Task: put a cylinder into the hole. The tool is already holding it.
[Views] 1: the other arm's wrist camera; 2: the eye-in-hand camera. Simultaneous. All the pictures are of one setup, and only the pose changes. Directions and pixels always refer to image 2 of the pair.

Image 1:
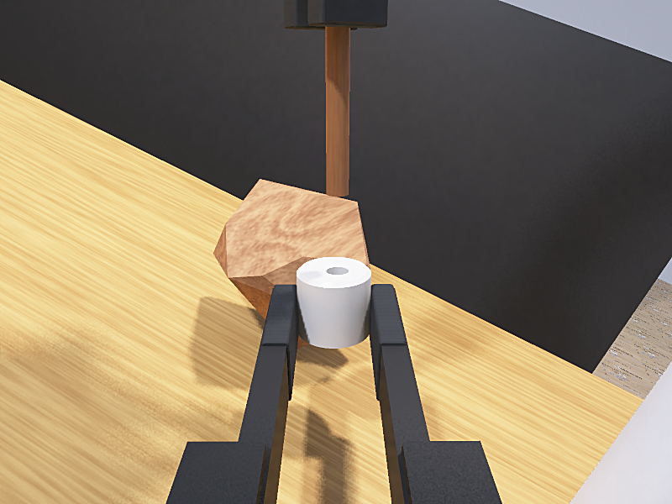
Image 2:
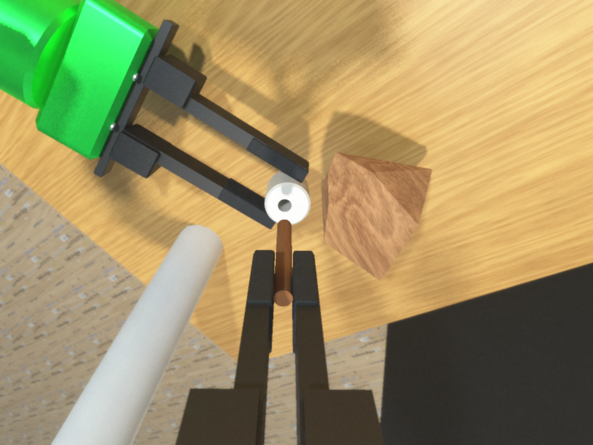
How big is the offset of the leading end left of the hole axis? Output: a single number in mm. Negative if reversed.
0
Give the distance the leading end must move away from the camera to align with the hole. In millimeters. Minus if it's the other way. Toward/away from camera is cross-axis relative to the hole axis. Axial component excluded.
0
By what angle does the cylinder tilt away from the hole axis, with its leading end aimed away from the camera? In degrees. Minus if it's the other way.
0

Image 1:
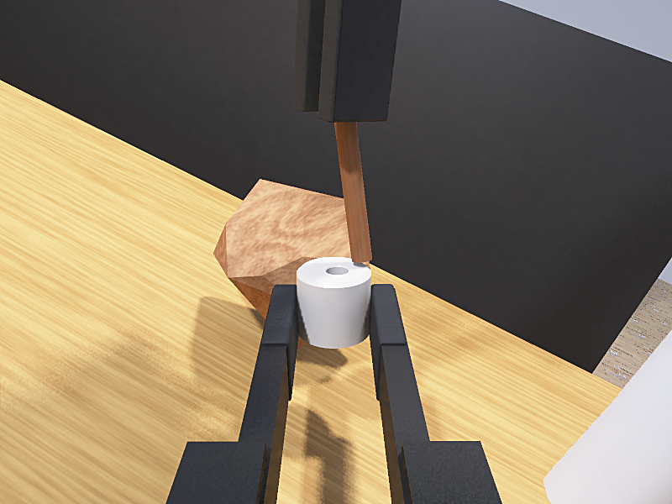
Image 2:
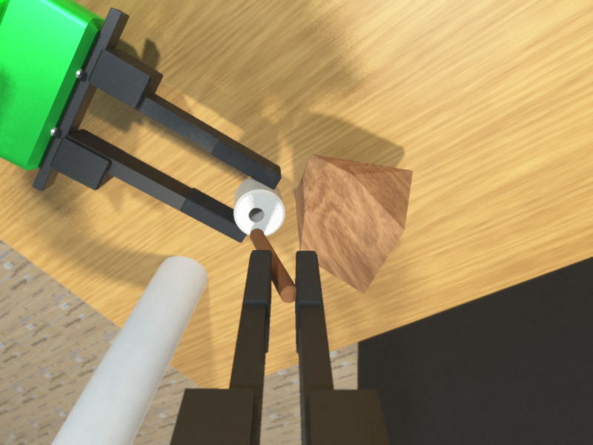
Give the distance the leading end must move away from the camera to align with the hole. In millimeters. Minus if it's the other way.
-11
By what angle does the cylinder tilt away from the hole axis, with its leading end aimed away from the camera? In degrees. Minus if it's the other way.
3

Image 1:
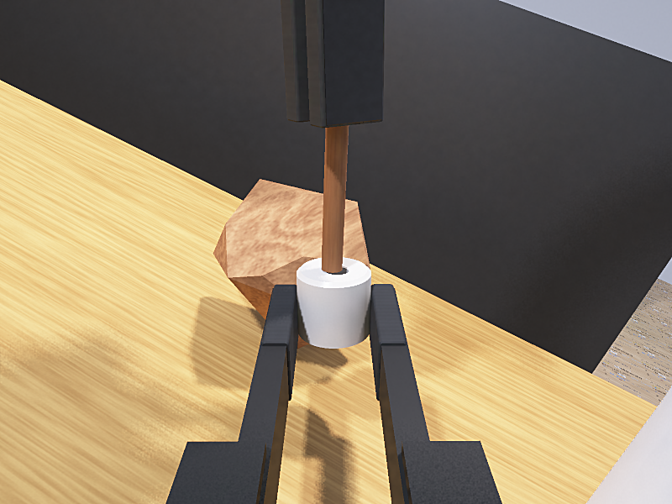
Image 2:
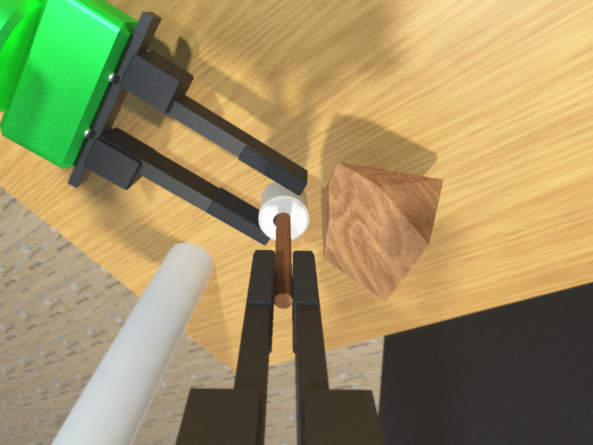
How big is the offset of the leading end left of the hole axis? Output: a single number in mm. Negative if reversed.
-1
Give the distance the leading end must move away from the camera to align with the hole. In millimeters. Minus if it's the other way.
2
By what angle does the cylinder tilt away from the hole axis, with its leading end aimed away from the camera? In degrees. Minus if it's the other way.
-3

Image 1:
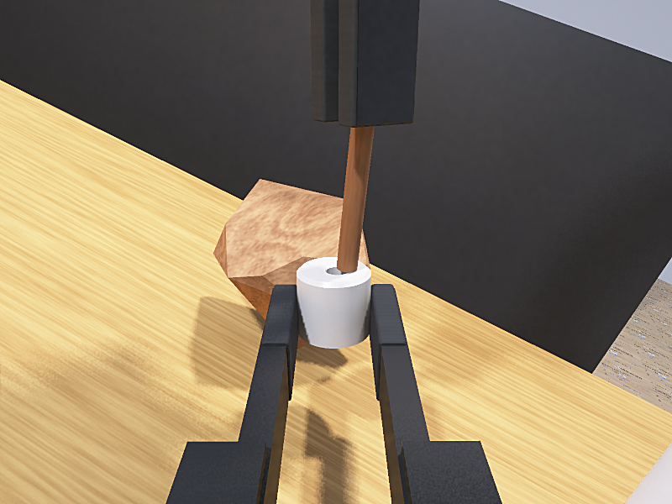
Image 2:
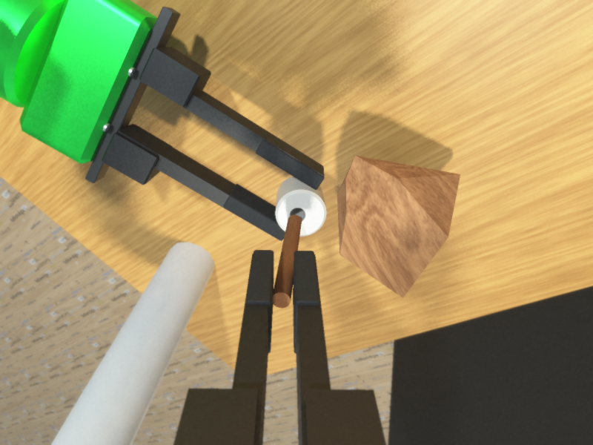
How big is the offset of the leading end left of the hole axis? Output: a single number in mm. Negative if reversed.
2
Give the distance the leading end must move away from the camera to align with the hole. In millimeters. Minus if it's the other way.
-3
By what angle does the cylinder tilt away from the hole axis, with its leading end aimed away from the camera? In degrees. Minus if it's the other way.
-3

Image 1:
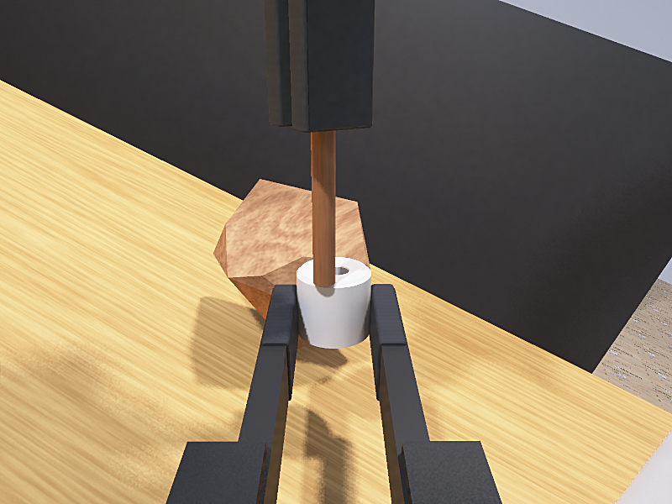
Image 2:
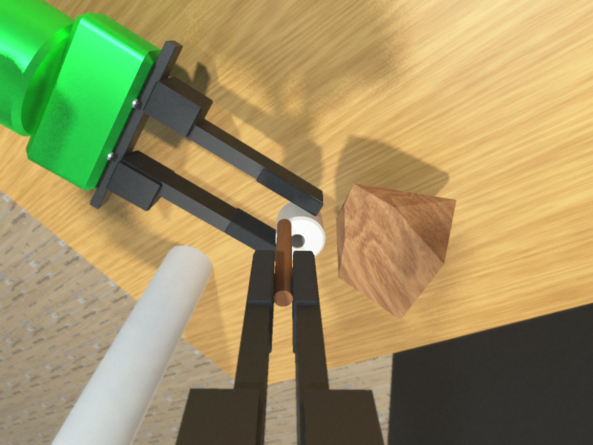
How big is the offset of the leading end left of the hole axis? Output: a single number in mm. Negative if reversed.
7
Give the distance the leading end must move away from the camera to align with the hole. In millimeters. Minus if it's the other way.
10
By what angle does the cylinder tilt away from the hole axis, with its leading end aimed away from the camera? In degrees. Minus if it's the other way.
0
